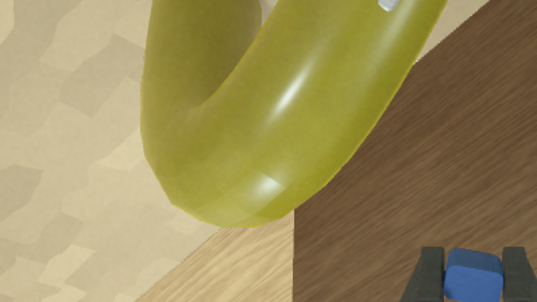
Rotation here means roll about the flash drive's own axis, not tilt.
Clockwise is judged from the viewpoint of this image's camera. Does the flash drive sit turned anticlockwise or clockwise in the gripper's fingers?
clockwise
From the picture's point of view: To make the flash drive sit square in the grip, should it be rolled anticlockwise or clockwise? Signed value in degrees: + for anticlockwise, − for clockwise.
10.5
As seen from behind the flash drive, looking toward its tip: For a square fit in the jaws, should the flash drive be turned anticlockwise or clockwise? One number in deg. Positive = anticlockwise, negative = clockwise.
10.5
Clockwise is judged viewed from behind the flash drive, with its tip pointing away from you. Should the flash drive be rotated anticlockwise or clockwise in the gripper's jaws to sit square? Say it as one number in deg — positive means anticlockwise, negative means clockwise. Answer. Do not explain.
10.5
